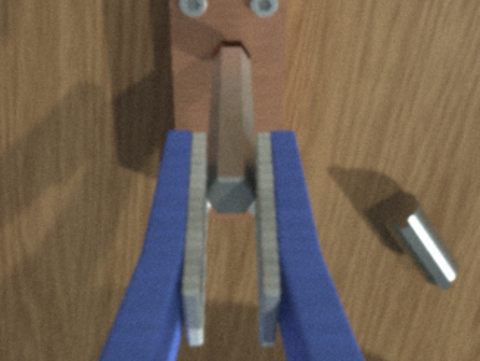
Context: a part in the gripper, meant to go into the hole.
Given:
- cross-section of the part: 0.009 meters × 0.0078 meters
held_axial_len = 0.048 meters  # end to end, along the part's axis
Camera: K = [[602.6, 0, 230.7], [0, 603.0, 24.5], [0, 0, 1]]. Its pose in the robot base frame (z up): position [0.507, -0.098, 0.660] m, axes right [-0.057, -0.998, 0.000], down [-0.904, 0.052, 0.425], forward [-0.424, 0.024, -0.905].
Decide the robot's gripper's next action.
It's lined up and straight, so slide it straight in.
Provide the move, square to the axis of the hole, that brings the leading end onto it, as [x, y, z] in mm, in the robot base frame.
[0.1, 0.3, 0.0]
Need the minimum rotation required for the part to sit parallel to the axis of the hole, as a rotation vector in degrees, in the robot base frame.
[0, 0, 0]
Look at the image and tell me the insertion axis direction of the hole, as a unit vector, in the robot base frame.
[0.00, 0.00, -1.00]
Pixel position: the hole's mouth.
(230, 55)
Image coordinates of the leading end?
(231, 60)
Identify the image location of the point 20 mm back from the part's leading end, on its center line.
(231, 106)
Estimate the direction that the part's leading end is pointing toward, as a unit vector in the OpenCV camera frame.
[0.00, -0.42, 0.91]
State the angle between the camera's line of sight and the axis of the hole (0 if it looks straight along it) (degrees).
28
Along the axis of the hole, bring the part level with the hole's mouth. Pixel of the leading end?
(231, 56)
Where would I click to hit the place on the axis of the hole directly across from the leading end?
(230, 60)
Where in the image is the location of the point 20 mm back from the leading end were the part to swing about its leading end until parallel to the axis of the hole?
(231, 106)
